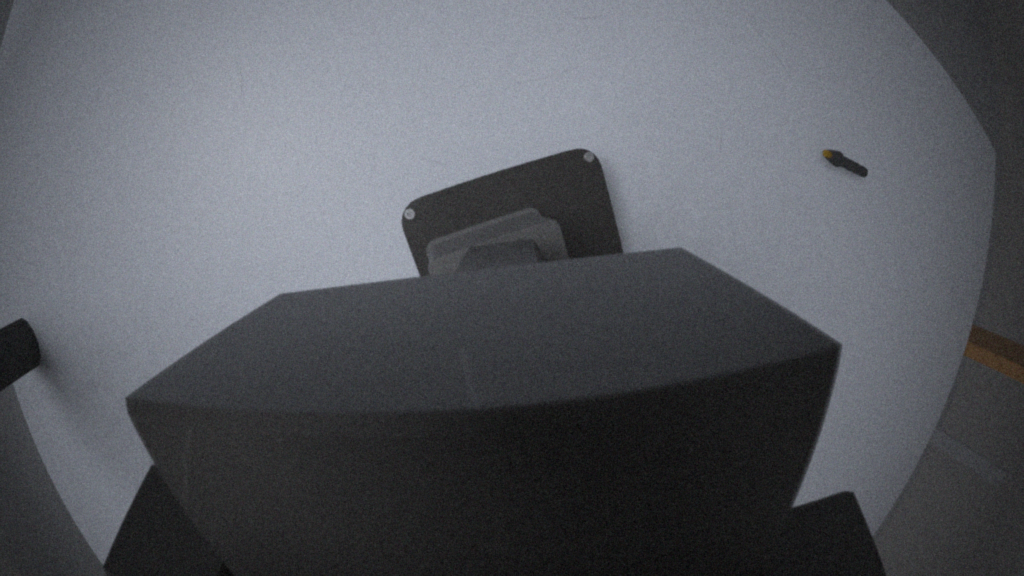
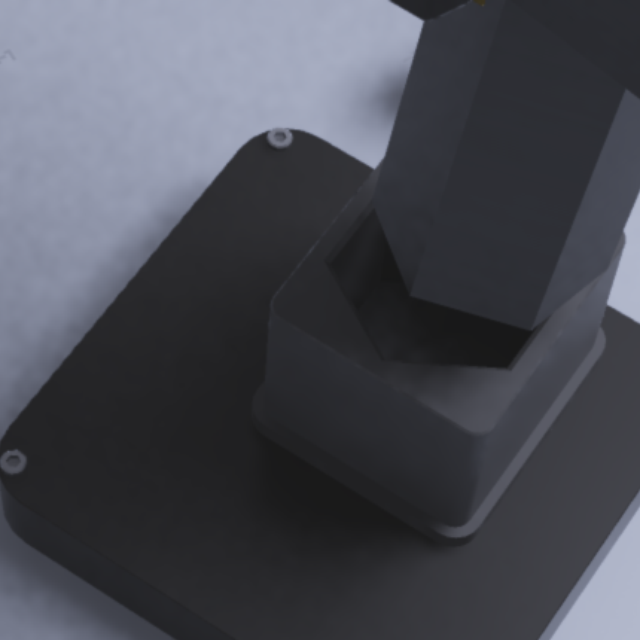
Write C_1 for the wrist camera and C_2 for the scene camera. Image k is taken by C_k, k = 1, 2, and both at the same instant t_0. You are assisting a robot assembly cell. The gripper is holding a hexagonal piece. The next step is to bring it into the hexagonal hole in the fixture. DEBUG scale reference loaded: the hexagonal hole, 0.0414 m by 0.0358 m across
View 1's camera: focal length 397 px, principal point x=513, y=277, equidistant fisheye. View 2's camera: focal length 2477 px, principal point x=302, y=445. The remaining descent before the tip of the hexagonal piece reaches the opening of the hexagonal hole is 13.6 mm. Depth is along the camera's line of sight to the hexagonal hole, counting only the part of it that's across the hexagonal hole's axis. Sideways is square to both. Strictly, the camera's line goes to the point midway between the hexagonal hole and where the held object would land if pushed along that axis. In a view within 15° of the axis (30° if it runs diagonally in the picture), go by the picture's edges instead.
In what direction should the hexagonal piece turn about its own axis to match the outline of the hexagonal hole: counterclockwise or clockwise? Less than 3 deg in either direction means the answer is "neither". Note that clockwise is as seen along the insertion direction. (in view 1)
counterclockwise
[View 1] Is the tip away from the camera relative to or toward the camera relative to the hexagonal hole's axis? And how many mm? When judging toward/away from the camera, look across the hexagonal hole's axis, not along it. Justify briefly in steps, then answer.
View 1: tip at x=508, y=295, hexagonal hole at x=510, y=295
View 2: tip at x=489, y=235, hexagonal hole at x=450, y=270
Let g be the gap along the axis, d the offset away from view 1's camera, and s the offset to the right in view 1
s ≈ -0.7 mm
In view 1 it looks -0.5 mm out along the axis: 0.32 g + 0.95 d + 0.01 s = -0.5
In view 2 it looks 7.0 mm out along the axis: 0.53 g + 0.16 d - 0.84 s = 7.0
Solving: g = 13.6 mm, d = -5.1 mm
Answer: toward, 5.1 mm
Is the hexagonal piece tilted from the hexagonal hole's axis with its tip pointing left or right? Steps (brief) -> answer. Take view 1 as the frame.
Tip at x=508, y=295
50 mm back along its center line: x=501, y=369
If it were straight, that would be at x=546, y=359
The difference has a component of 42.8 px left
At about 4.68 px/mm, that's 42.8 / 4.68 = 9.1 mm
Its rear end leans asin(9.1 / 50) = 10° that way, so its tip points right
Answer: right
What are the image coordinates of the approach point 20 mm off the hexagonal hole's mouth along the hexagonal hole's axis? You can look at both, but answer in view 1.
x=521, y=312
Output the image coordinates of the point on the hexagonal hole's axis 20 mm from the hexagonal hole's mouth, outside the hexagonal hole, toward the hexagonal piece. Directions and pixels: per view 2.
x=462, y=207
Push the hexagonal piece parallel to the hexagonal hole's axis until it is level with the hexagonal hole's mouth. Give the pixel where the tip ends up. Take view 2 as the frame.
x=480, y=277
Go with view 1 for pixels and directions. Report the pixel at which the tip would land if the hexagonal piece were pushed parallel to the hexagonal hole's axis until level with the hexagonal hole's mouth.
x=501, y=285
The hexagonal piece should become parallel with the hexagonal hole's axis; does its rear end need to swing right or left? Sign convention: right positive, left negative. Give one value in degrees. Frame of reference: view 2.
-5
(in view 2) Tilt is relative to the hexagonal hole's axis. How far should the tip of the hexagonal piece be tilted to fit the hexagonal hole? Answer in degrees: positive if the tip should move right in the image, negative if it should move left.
+5°
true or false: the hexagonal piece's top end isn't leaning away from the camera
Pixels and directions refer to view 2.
false
